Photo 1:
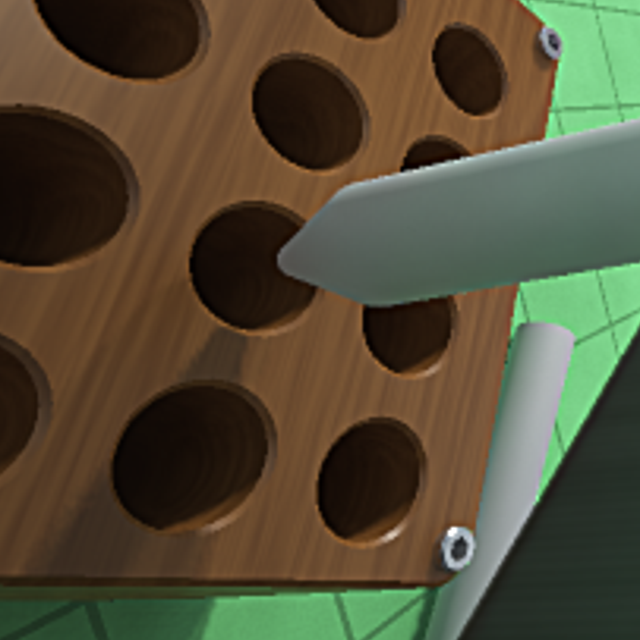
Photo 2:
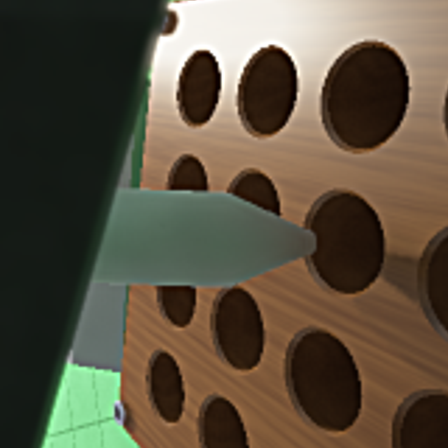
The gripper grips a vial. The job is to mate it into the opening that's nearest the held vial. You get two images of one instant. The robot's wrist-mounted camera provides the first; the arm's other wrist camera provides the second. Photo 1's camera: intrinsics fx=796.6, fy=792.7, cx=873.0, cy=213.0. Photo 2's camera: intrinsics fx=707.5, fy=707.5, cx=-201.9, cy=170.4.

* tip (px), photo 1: (292,260)
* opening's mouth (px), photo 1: (263,267)
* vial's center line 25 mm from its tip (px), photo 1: (444,230)
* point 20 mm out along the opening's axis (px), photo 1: (379,244)
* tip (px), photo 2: (308,242)
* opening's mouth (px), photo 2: (340,243)
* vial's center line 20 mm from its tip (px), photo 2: (189,238)
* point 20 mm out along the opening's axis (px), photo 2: (220,239)
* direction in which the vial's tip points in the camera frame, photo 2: [1.00, 0.03, -0.01]
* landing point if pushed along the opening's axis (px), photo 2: (339,243)
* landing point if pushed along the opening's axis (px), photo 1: (263,266)

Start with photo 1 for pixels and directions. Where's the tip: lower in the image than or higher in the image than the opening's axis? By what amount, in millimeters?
0.2 mm higher

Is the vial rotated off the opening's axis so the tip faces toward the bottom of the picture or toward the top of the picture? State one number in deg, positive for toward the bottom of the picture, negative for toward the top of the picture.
0
